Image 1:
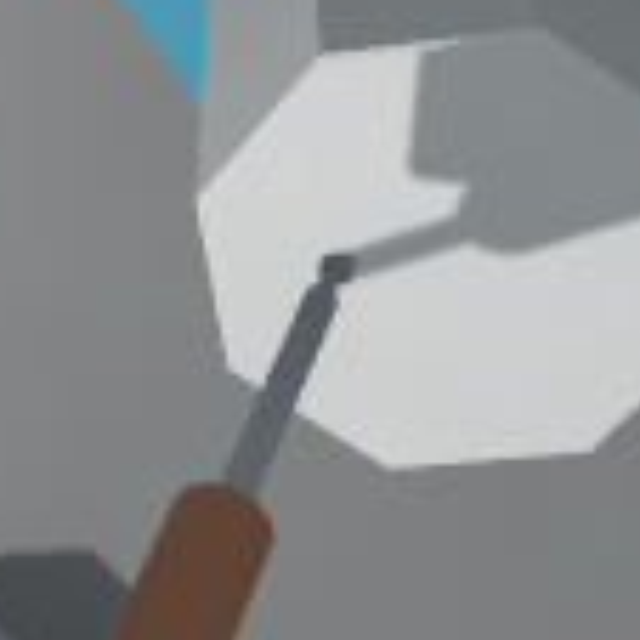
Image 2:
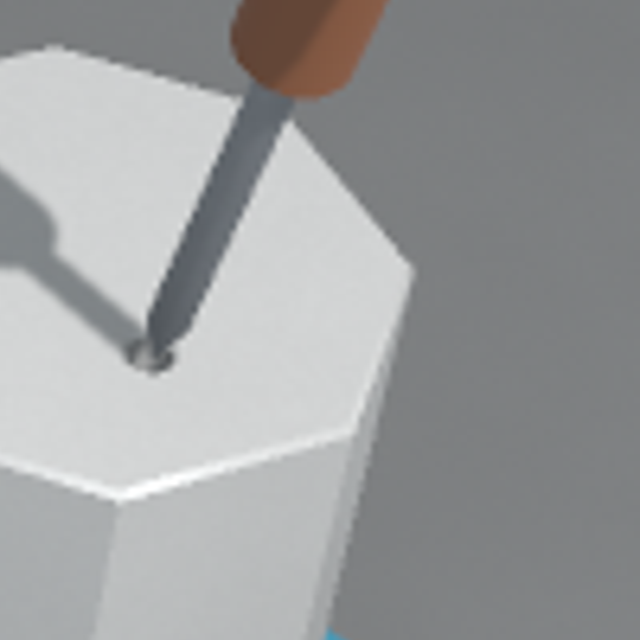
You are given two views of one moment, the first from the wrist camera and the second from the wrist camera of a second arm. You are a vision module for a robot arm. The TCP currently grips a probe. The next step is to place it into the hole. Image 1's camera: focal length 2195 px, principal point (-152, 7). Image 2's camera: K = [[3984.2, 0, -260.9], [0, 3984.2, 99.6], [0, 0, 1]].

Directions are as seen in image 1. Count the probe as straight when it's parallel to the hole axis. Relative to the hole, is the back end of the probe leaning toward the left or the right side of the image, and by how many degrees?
Toward the left side, 14.7 degrees

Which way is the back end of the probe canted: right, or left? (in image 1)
It's canted left.

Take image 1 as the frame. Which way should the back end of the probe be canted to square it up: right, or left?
It should be canted right.
